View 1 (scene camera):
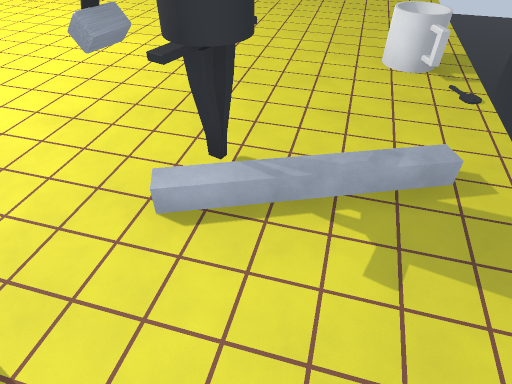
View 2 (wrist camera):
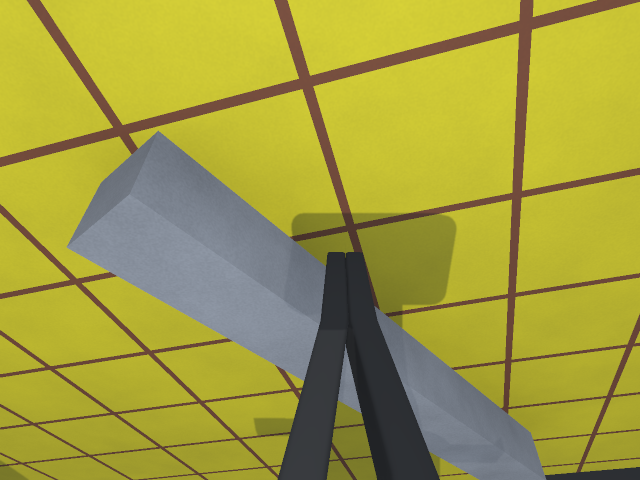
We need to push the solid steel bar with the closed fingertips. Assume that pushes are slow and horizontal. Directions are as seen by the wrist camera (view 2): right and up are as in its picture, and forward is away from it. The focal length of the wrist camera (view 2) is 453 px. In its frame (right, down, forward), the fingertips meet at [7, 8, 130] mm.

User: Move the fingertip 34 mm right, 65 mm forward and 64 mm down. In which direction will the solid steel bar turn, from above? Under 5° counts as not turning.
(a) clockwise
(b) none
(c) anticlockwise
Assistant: b
